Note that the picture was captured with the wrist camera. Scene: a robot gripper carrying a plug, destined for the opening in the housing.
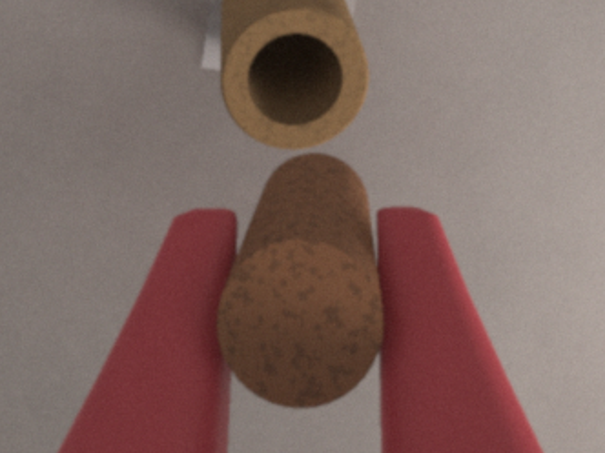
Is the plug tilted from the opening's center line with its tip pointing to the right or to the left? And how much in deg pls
right, 5 degrees
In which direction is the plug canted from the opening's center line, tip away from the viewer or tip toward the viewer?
away
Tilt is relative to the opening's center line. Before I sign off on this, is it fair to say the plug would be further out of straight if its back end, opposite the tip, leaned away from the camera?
No
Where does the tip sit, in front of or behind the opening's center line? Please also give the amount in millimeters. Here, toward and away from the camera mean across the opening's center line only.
behind, 3 mm
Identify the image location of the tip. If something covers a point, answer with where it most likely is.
(314, 207)
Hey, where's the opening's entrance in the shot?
(295, 79)
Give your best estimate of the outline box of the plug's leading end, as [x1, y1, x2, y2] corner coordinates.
[260, 152, 368, 262]
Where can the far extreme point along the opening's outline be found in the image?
(303, 124)
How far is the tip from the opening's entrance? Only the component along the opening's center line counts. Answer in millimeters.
29 mm
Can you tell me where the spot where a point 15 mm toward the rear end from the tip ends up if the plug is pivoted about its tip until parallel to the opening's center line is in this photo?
(327, 282)
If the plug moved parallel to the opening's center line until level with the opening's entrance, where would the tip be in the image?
(297, 104)
